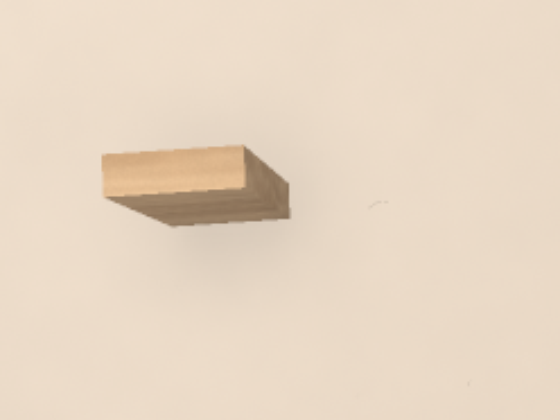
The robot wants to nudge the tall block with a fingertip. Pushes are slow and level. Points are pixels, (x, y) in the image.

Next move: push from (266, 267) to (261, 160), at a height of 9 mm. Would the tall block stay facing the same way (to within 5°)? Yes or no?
No
